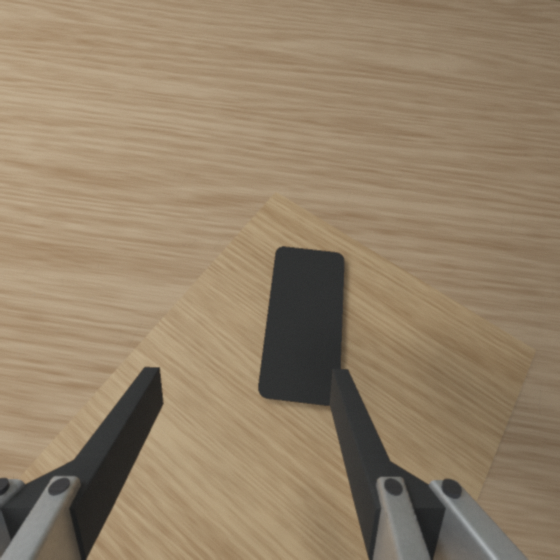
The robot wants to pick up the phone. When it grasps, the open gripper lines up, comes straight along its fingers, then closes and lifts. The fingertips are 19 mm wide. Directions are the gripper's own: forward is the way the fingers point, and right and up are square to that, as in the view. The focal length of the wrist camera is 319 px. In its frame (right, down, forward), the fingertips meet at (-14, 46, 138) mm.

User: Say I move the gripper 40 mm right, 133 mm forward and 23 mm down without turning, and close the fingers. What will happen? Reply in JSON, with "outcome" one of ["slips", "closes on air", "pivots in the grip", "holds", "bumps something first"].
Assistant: {"outcome": "holds"}

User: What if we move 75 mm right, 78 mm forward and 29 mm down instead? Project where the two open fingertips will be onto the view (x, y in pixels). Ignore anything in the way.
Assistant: (311, 352) and (414, 353)

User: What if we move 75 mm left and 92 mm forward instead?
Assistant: (98, 303) and (203, 305)
